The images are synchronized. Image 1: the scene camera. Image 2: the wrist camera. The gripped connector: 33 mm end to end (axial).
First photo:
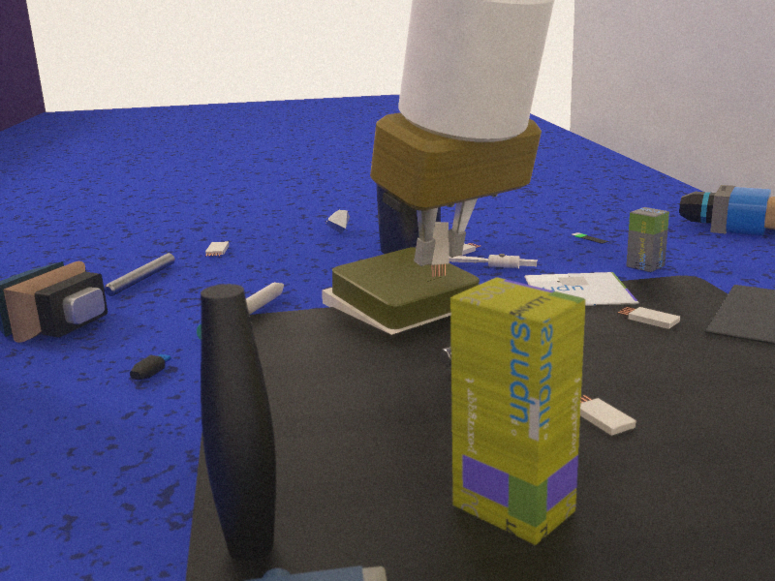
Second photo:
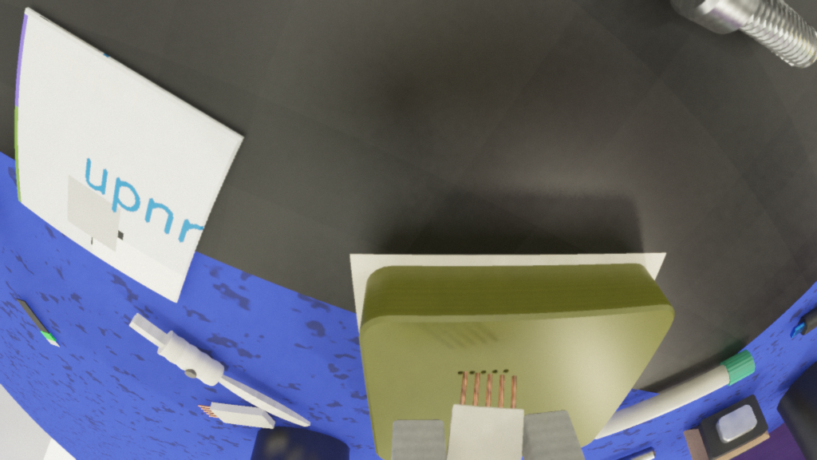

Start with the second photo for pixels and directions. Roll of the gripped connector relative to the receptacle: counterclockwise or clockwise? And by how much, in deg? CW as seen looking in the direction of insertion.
Counterclockwise, 1°
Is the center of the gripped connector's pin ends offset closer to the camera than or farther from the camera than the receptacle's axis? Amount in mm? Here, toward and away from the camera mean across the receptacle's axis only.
Closer, 4 mm
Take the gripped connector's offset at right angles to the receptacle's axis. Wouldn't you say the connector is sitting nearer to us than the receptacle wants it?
Yes
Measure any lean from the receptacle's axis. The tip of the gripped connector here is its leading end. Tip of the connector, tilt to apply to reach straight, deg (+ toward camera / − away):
-13°
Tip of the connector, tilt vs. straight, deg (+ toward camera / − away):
13°
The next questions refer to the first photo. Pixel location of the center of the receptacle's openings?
x=434, y=279
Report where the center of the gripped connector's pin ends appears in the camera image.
x=438, y=276
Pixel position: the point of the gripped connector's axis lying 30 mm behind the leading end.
x=438, y=227
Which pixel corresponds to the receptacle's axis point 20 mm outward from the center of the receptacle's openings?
x=435, y=249
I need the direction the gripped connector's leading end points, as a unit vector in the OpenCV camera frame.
[0.02, 0.99, 0.12]
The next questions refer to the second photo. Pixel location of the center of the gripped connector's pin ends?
x=490, y=374
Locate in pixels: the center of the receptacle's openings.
x=483, y=372
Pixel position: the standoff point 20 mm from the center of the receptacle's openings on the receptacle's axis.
x=495, y=454
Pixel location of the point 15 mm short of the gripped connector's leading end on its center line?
x=484, y=445
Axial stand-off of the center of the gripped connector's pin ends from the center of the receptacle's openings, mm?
4 mm
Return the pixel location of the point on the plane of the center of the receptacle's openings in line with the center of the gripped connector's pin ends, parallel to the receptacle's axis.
x=487, y=360
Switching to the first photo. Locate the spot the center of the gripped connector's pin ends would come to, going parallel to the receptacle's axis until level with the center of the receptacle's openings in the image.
x=438, y=281
